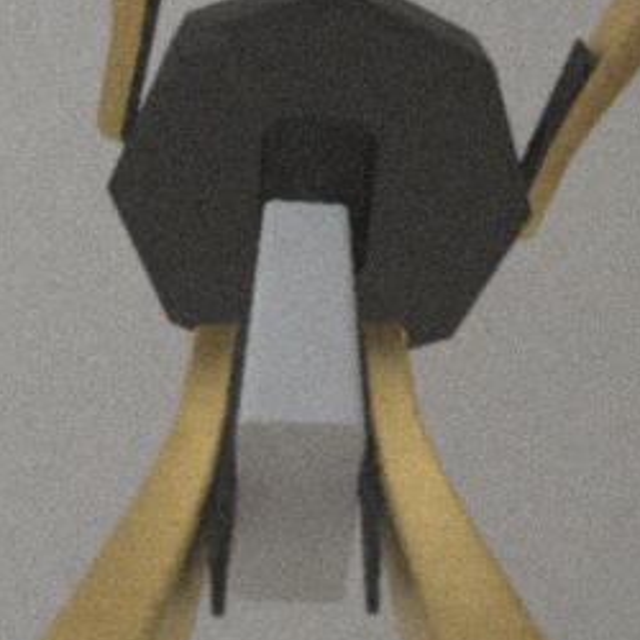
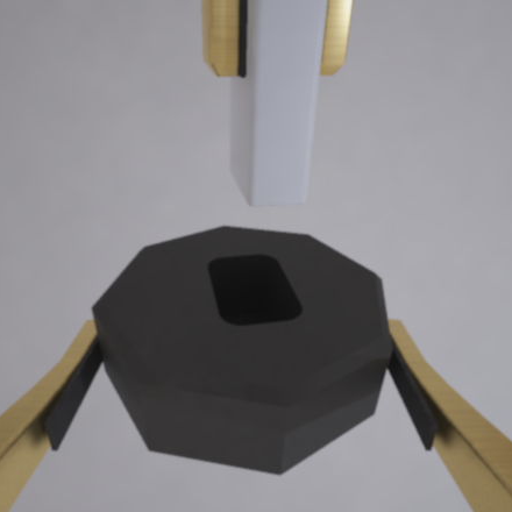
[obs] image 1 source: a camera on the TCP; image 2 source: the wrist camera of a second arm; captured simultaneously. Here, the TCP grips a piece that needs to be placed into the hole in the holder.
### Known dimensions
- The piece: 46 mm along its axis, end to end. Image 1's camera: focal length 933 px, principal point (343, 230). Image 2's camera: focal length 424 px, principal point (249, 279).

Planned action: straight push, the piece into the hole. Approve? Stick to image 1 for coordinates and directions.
Yes. It's lined up and straight, so push it straight in.
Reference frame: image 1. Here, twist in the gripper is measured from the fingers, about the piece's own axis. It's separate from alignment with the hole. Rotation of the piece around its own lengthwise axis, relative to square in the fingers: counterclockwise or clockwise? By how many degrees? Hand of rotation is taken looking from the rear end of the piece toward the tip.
clockwise, 4 degrees
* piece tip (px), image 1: (301, 273)
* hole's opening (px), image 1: (315, 203)
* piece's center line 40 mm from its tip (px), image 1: (296, 473)
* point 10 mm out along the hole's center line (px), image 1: (315, 231)
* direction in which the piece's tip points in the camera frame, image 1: [-0.03, -0.43, 0.90]
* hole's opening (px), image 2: (251, 285)
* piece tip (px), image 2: (264, 185)
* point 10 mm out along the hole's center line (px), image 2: (253, 246)
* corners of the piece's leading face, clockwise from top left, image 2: (228, 169), (277, 167), (307, 204), (248, 207)
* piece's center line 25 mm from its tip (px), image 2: (271, 40)
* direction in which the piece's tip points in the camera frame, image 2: [-0.03, 0.84, 0.54]
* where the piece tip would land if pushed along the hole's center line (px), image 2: (259, 284)
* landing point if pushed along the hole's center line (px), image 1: (303, 203)
